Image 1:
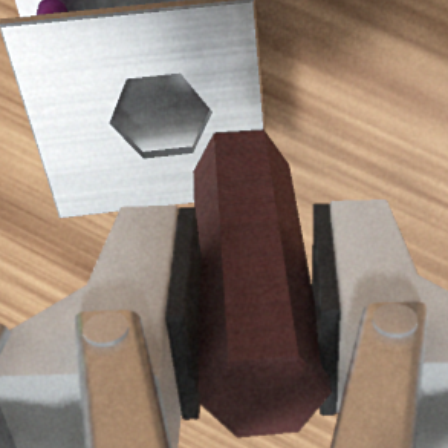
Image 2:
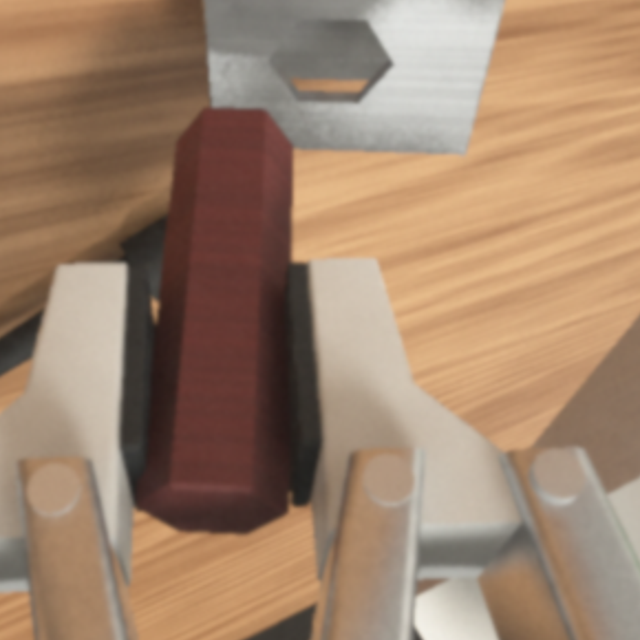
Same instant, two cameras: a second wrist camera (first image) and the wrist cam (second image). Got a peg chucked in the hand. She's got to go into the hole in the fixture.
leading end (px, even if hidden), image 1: x=241, y=166
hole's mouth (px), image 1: x=161, y=117
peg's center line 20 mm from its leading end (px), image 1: x=249, y=245
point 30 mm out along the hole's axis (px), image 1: x=164, y=226
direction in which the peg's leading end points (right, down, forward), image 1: [-0.11, -0.69, 0.72]
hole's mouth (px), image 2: x=331, y=62
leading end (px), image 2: x=235, y=140
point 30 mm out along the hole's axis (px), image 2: x=328, y=235
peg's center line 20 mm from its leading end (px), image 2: x=226, y=270
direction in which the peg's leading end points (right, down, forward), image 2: [0.04, -0.81, 0.58]
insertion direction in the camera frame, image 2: [0.07, -0.80, 0.60]
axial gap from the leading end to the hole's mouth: 16 mm
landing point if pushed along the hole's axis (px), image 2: x=243, y=56
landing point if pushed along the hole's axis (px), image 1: x=233, y=113
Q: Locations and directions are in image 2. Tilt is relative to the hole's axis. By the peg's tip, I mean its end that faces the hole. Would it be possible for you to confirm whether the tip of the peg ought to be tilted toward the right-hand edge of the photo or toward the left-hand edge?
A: It ought to be tilted toward the right-hand edge.
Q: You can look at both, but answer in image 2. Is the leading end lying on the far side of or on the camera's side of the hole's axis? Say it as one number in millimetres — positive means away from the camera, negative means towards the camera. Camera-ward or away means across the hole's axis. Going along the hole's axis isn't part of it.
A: 0
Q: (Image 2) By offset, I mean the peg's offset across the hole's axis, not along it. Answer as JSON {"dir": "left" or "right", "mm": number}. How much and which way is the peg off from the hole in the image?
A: {"dir": "left", "mm": 12}
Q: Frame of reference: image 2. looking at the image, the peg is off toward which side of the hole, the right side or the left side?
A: the left side
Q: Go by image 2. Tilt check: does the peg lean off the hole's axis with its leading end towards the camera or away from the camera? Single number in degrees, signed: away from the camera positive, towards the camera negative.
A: -1
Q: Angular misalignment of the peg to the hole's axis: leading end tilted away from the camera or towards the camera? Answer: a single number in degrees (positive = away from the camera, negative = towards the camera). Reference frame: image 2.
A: -1
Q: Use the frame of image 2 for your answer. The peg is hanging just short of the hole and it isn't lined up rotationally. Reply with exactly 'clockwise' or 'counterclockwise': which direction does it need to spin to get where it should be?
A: counterclockwise
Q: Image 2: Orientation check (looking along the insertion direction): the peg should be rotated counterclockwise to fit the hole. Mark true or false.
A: True
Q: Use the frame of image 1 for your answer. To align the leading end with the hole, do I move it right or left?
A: left
